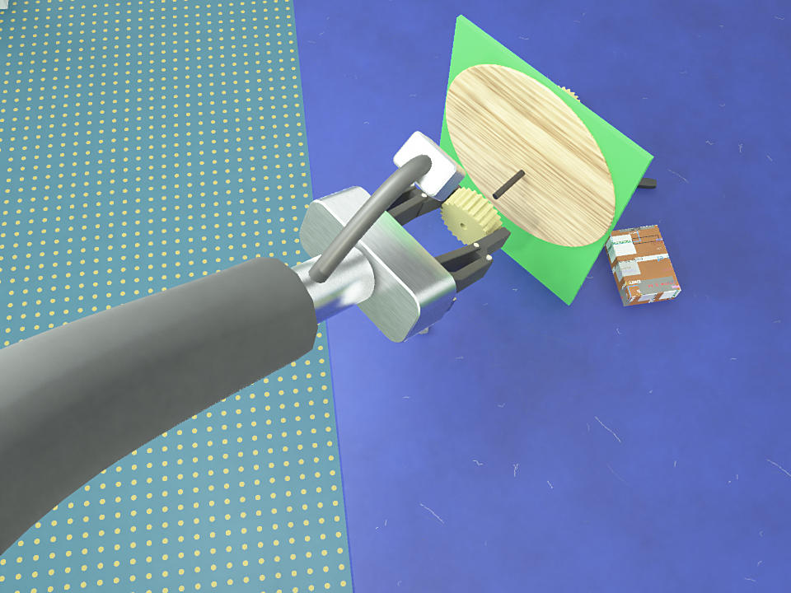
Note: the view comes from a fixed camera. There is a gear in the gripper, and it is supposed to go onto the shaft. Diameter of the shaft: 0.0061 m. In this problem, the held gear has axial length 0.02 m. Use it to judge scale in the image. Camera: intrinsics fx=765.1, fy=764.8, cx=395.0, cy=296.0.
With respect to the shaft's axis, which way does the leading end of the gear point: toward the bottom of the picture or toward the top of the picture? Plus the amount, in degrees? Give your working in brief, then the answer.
Leading end at (478, 211)
20 mm back along its center line: (463, 226)
If it were straight, that would be at (462, 225)
The difference has a component of 1.5 px toward the bottom of the picture
At about 1.15 px/mm, that's 1.5 / 1.15 = 1.3 mm
Its rear end leans asin(1.3 / 20) = 4° that way, so its leading end points toward the top of the picture
So: up, 4°
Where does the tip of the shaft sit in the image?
(494, 196)
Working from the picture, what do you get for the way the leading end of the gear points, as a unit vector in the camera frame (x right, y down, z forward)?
[0.66, -0.67, 0.34]
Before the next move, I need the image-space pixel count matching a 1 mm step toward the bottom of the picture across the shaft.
1.1
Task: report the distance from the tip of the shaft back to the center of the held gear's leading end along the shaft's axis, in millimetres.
19.1 mm
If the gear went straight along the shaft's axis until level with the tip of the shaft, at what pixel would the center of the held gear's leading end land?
(492, 198)
